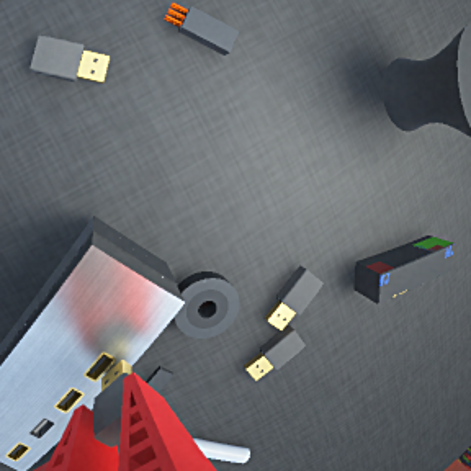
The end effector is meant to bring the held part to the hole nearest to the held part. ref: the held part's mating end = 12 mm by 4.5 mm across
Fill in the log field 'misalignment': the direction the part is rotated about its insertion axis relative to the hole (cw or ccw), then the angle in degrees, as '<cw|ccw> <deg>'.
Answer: cw 6
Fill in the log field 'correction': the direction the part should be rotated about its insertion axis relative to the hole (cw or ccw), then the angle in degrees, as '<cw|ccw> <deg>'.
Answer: ccw 6
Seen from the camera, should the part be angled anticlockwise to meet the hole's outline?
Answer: Yes
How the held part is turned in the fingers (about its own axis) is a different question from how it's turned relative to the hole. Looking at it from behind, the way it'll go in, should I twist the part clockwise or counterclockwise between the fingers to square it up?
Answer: clockwise
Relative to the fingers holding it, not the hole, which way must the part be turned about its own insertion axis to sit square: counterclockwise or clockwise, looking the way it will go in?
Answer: Clockwise
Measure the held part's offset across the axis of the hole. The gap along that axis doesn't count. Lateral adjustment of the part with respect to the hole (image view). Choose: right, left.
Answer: Left
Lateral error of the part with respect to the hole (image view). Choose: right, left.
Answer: Right
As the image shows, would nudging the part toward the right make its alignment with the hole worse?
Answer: Yes
